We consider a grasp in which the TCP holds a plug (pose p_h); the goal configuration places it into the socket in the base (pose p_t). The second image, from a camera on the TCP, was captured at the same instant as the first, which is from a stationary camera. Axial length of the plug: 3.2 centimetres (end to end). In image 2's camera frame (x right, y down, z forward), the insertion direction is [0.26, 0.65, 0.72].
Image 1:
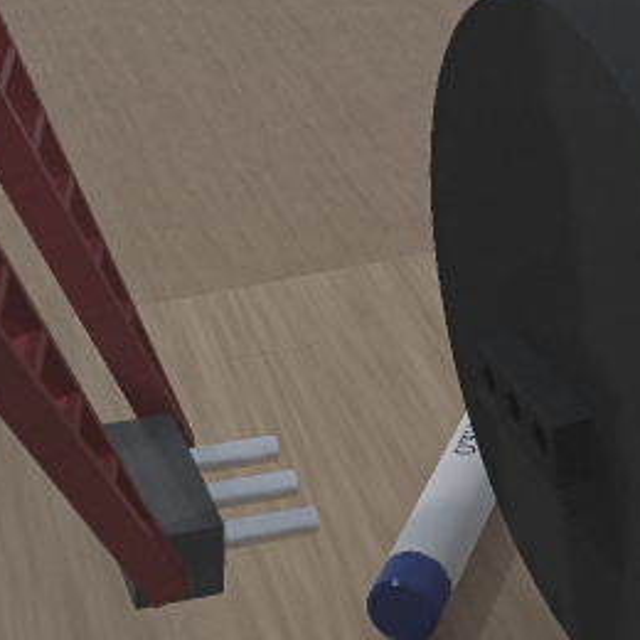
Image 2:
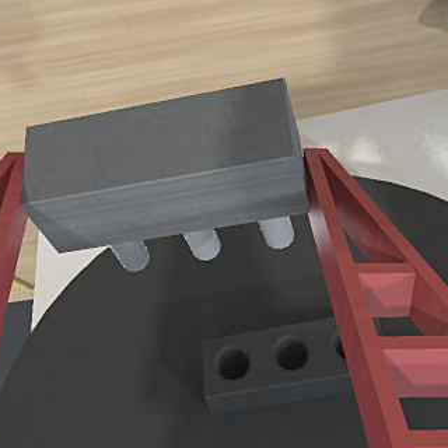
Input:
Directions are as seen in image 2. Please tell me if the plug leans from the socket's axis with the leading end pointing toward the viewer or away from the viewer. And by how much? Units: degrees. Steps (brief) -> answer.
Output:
Leading end at (206, 247)
30 mm back along its center line: (156, 148)
If it were straight, that would be at (154, 131)
The difference has a component of 16.0 px toward the viewer
At about 5.4 px/mm, that's 16.0 / 5.4 = 3.0 mm
Its back end leans asin(3.0 / 30) = 6° that way, so its leading end points away from the viewer
Final answer: Away, 6°
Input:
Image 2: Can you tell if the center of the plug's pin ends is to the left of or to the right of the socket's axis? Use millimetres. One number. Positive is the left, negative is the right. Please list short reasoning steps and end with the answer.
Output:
Leading end at (206, 247), socket at (290, 353)
Gap along the axis ≈ 44.6 mm
Pushed straight in, it lands at (259, 364)
Its miss has a component of 33.1 px to the left
Scale that way ≈ 4.99 px/mm
Offset = 33.1 / 4.99 = 6.6 mm
Final answer: 6.6
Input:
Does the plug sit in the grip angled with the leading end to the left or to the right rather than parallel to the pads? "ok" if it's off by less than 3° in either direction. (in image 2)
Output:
Right
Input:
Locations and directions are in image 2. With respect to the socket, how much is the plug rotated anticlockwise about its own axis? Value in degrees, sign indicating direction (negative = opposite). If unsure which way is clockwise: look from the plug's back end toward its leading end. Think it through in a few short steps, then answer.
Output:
Across its leading end, its midline runs from (123, 260) to (292, 233)
Matched to the socket, that would run from (123, 262) to (292, 231)
So it's rolled about 2° clockwise
Final answer: -2
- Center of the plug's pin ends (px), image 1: (294, 483)
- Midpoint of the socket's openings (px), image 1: (513, 411)
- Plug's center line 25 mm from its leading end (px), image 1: (152, 507)
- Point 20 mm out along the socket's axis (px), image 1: (413, 437)
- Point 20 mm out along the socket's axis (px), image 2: (272, 305)
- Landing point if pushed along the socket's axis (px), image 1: (526, 421)
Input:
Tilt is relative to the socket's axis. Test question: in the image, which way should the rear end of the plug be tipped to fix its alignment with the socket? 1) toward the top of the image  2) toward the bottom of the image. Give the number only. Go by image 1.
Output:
2
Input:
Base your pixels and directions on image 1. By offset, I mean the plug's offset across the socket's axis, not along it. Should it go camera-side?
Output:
No.
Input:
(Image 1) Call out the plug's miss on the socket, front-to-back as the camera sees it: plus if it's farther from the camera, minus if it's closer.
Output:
-6.2 mm
